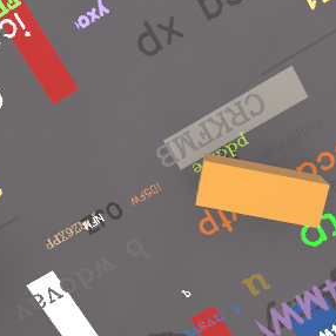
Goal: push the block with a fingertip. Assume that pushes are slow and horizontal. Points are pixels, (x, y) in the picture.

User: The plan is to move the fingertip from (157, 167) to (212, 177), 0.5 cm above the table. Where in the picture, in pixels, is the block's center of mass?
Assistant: (260, 189)

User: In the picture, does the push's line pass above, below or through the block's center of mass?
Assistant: Through it

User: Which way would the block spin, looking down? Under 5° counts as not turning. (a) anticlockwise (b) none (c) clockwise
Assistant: b
